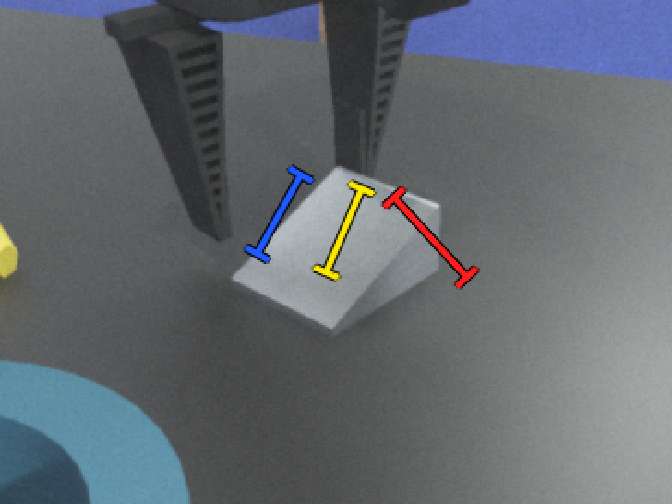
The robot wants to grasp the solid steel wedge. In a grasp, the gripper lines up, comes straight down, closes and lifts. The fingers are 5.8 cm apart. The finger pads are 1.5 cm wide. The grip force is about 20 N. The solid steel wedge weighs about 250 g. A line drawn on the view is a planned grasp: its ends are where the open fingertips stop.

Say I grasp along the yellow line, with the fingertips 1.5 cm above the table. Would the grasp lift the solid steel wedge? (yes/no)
no
